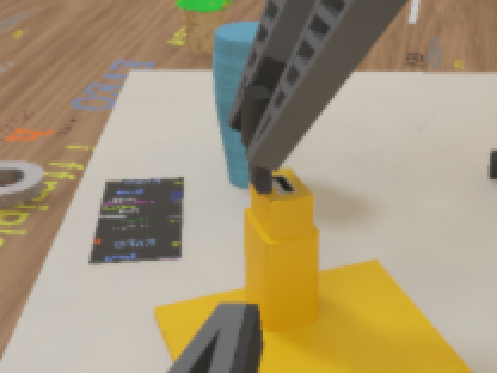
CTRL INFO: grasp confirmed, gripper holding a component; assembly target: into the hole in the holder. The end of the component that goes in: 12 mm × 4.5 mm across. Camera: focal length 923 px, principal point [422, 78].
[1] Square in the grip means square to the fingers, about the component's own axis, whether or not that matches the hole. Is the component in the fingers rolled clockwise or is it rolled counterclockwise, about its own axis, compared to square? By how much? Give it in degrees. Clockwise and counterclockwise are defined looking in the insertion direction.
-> Unclear from this view: probably between 7° clockwise and 22° counterclockwise. A closer look or another angle would help.

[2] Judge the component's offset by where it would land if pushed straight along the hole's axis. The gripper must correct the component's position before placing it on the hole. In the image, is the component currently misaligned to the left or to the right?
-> To the left

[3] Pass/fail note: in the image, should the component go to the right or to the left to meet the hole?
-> To the right

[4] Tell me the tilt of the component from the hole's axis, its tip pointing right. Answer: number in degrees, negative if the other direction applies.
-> 1

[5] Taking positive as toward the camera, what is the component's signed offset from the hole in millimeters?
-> +3.4 mm

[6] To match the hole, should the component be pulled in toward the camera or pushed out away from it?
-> Pushed out

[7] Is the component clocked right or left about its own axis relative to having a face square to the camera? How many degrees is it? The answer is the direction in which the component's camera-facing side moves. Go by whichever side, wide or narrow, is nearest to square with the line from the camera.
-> Unclear from this view: probably between 8° right and 37° right. I'd look again from closer, or from another side.

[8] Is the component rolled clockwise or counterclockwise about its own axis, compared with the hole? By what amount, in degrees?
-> Unclear from this view: probably between 24° clockwise and 5° counterclockwise. I'd look again from closer, or from another side.
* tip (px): [260, 186]
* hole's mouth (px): [281, 184]
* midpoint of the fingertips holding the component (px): [250, 145]
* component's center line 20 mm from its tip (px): [258, 125]
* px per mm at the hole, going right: 3.2

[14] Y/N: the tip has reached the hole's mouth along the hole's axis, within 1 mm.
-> yes
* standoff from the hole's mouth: 1.0 mm
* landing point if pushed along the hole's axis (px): [260, 189]
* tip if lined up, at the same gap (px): [281, 181]
